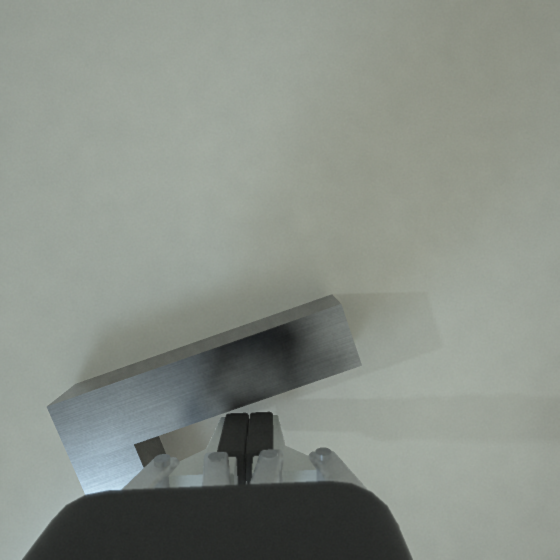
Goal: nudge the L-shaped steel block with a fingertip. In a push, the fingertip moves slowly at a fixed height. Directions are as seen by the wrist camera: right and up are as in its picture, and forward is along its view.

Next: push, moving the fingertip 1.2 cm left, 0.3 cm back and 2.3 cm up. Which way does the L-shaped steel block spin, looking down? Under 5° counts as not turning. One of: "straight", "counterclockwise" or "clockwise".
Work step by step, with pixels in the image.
The push goes from (249, 428) to (215, 364).
In the image, it goes mostly up.
The center of mass is at (186, 412).
The push's line passes right of the center of mass.
Pushing up, right of the center of mass, turns it counterclockwise.
Answer: counterclockwise
